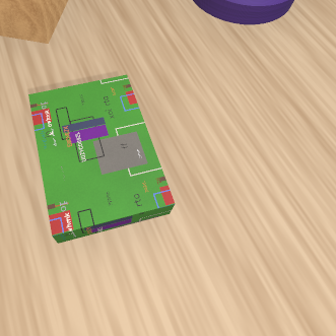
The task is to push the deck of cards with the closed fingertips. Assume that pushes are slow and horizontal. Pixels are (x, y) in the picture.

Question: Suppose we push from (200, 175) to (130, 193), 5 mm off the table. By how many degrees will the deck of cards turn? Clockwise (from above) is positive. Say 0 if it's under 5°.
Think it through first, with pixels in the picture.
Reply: In the picture, it goes mostly left.
The center of mass is at (95, 151).
The push's line passes below the center of mass.
Pushing left, below the center of mass, turns it clockwise.
Answer: 24
